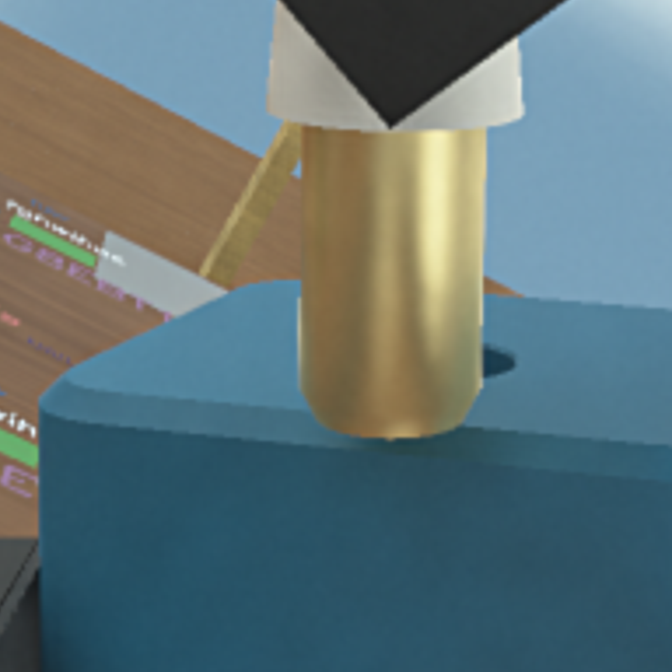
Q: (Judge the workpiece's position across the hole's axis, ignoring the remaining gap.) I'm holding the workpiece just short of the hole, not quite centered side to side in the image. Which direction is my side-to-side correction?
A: Rightward.
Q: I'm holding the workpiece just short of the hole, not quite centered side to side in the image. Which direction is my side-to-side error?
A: Leftward.
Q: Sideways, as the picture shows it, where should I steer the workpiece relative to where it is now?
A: Further right
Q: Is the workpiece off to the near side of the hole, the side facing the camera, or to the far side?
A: near
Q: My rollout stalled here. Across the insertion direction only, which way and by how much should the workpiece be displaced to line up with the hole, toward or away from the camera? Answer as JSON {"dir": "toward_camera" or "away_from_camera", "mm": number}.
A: {"dir": "away_from_camera", "mm": 13.6}
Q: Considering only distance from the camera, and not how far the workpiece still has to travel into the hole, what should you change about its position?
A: Move it farther from the camera
